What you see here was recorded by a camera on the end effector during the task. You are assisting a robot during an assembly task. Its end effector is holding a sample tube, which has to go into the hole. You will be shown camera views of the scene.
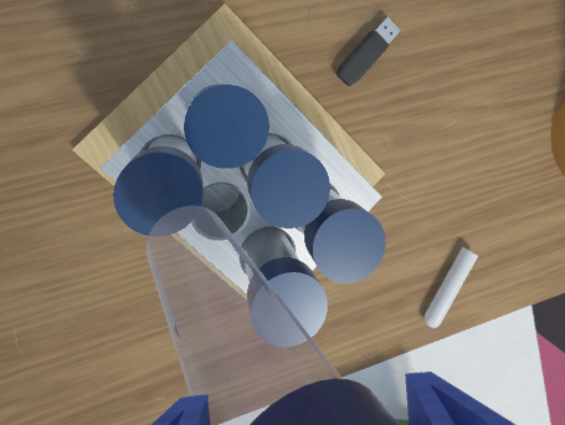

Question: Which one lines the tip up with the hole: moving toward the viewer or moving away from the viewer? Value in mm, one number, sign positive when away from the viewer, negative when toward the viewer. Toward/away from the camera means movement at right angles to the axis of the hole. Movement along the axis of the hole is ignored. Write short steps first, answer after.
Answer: Tip at (186, 241), hole at (220, 211)
Gap along the axis ≈ 68.3 mm
Pushed straight in, it lands at (190, 188)
Its miss has a component of 26.0 px toward the viewer
Scale that way ≈ 2.12 px/mm
Offset = 26.0 / 2.12 = 12.3 mm
=> 12.3
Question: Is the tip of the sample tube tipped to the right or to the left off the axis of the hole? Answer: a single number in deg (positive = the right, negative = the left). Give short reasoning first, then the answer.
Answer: Tip at (186, 241)
50 mm back along its center line: (239, 341)
If it were straight, that would be at (180, 332)
The difference has a component of 58.1 px to the right
At about 5.11 px/mm, that's 58.1 / 5.11 = 11.4 mm
Its rear end leans asin(11.4 / 50) = 13° that way, so its tip points to the left
=> -13
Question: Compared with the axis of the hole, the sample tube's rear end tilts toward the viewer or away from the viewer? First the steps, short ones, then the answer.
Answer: Tip at (186, 241)
50 mm back along its center line: (239, 341)
If it were straight, that would be at (180, 332)
The difference has a component of 22.8 px away from the viewer
At about 4.65 px/mm, that's 22.8 / 4.65 = 4.9 mm
Its rear end leans asin(4.9 / 50) = 6° that way, so its tip points toward the viewer
=> Away
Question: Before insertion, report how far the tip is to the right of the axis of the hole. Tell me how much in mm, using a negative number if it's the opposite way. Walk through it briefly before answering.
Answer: Tip at (186, 241), hole at (220, 211)
Gap along the axis ≈ 68.3 mm
Pushed straight in, it lands at (190, 188)
Its miss has a component of 28.5 px to the left
Scale that way ≈ 2.23 px/mm
Offset = 28.5 / 2.23 = 12.8 mm
=> -12.8
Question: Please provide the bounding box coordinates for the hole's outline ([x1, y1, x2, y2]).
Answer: [192, 184, 247, 238]
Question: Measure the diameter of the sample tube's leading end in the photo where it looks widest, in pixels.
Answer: 74
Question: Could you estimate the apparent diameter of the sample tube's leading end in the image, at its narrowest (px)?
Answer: 62
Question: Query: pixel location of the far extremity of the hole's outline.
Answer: (221, 237)
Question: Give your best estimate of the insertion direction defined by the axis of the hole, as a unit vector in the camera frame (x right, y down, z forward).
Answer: [-0.22, -0.11, 0.97]
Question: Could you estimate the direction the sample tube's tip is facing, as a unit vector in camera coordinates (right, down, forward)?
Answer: [-0.44, -0.19, 0.88]
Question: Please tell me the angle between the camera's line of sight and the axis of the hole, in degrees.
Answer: 17
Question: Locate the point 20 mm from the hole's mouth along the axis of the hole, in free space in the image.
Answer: (222, 225)
